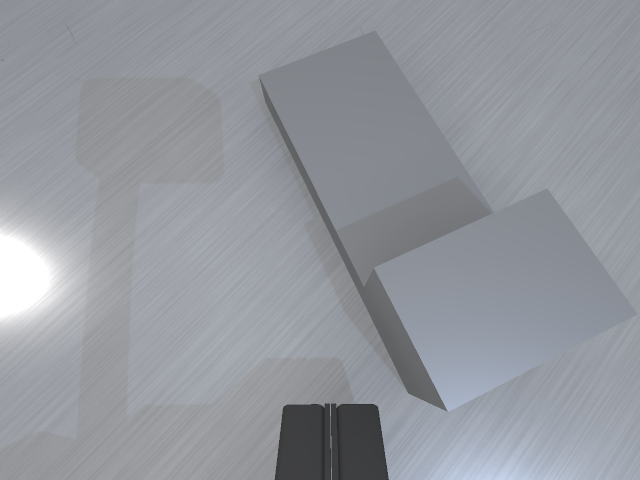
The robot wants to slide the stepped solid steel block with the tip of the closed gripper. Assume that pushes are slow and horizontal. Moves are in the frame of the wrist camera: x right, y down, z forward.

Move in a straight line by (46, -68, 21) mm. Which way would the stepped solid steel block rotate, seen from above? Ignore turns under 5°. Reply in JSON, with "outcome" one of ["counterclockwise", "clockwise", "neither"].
{"outcome": "counterclockwise"}
